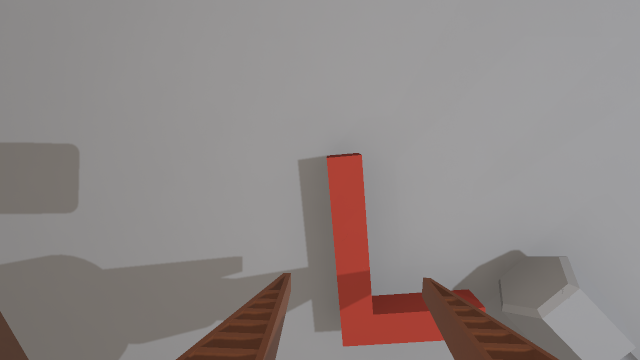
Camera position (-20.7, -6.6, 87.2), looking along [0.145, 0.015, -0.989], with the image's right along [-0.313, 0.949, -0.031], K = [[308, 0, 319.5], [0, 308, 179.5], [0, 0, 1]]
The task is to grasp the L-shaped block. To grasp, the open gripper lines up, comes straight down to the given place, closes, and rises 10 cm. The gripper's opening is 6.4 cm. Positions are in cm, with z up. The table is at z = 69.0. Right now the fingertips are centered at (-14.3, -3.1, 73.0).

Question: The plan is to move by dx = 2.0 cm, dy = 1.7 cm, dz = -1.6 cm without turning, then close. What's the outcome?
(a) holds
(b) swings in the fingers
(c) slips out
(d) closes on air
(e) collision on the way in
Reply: d

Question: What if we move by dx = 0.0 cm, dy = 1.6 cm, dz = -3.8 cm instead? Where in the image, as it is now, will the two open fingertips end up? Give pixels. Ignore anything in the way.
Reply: (323, 261) and (428, 264)

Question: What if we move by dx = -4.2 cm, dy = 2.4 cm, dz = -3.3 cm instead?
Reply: (359, 203) and (471, 207)
